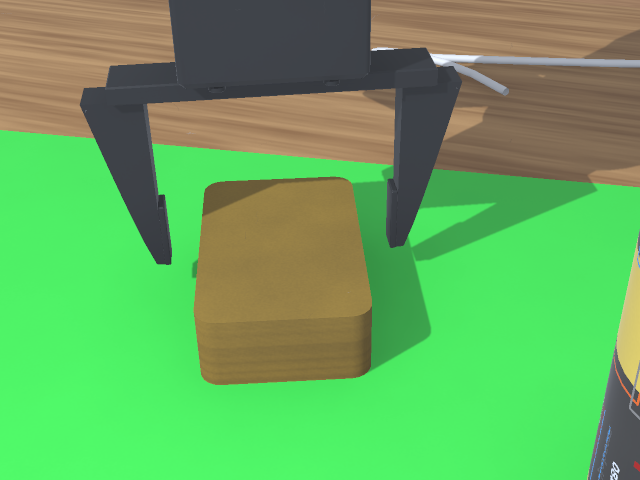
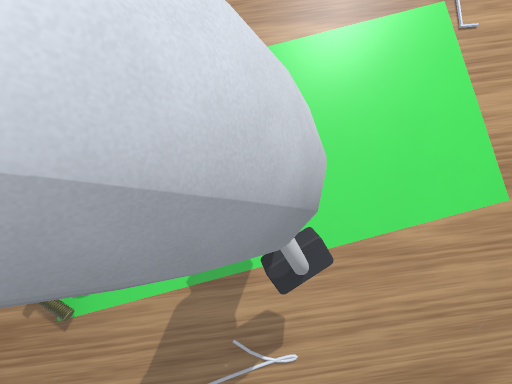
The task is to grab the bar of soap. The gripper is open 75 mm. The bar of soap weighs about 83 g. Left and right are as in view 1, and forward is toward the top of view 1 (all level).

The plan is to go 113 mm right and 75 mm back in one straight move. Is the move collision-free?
No.
